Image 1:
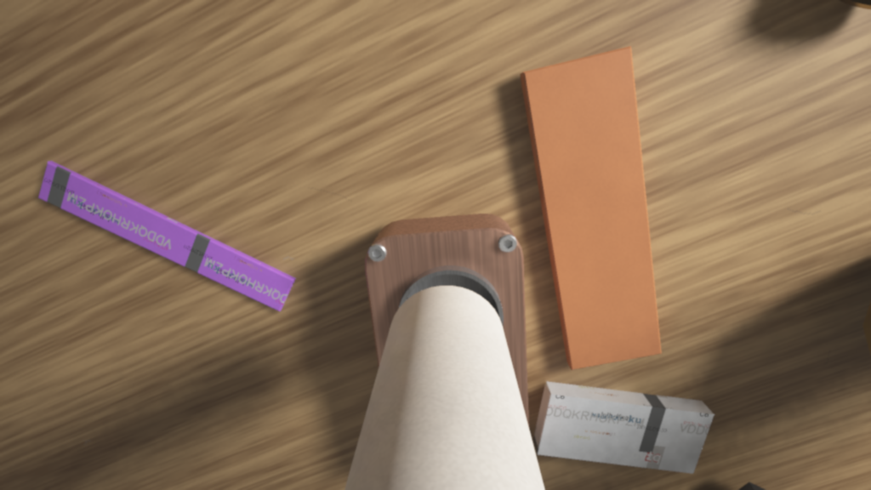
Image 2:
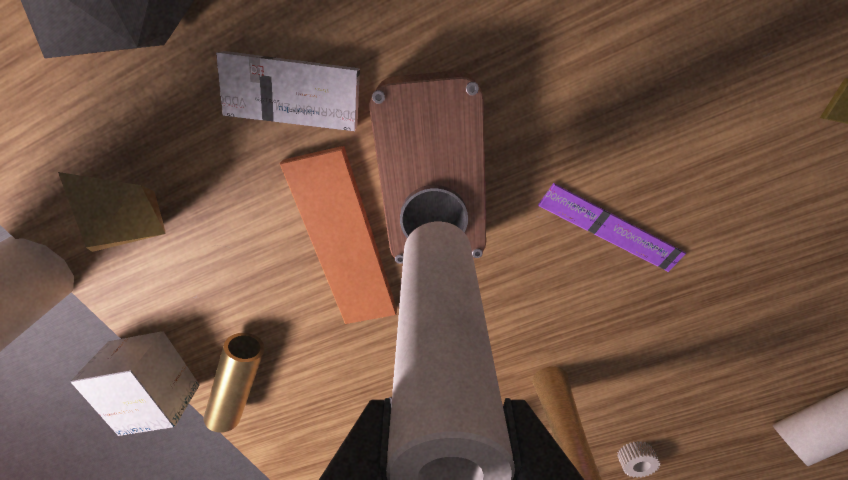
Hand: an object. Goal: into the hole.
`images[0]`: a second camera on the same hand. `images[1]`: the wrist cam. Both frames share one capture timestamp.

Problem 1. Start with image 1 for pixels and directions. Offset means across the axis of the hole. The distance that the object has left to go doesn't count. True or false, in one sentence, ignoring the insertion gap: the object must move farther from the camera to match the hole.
True, it must move farther from the camera.
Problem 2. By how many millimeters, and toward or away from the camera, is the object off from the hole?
5.6 mm toward the camera.
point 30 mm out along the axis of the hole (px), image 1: (450, 366)
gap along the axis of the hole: 24.2 mm
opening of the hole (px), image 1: (450, 320)
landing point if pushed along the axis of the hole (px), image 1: (446, 305)
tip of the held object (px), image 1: (446, 338)
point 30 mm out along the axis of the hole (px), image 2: (435, 247)
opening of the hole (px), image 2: (433, 220)
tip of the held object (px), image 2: (437, 251)
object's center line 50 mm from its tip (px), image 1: (444, 468)
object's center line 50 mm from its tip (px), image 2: (441, 315)
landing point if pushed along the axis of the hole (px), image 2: (436, 229)
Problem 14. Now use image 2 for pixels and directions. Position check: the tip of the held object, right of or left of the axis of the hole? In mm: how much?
right, 1.0 mm
